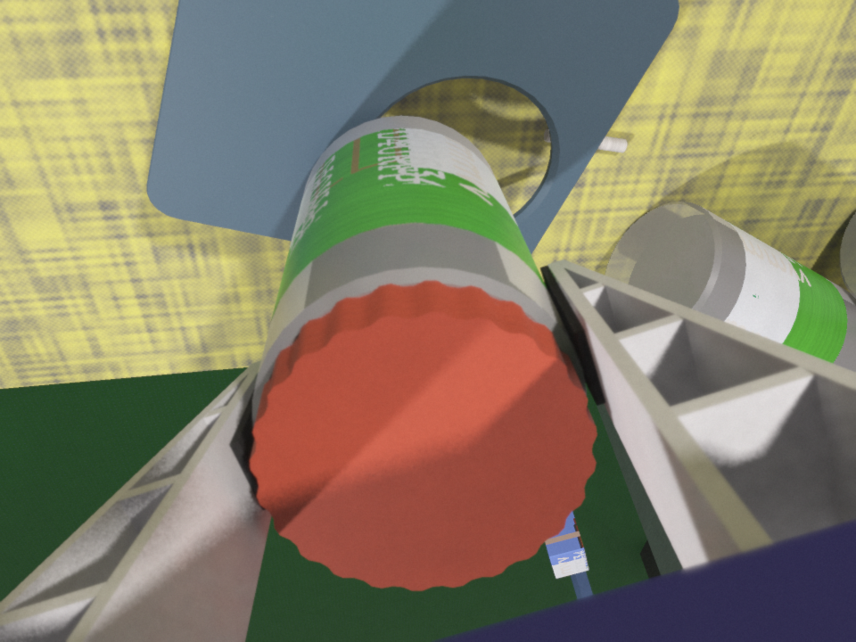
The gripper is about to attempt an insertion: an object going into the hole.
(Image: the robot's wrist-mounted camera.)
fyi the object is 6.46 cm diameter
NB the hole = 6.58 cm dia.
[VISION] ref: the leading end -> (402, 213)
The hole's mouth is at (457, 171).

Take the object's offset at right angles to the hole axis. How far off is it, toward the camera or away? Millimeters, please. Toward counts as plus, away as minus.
-2.0 mm

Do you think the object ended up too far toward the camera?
No

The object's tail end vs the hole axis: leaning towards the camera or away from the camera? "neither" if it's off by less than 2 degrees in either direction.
Towards

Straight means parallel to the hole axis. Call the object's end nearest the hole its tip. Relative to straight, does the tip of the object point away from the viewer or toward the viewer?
away

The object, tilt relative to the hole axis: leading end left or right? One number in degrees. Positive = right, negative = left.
0.9
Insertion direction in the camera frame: [-0.15, -0.72, 0.68]
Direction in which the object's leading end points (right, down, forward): [-0.06, -0.47, 0.88]
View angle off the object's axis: 20.0 degrees
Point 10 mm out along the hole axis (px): (463, 189)
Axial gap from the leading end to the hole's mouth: 11.6 mm
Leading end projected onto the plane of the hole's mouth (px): (397, 192)
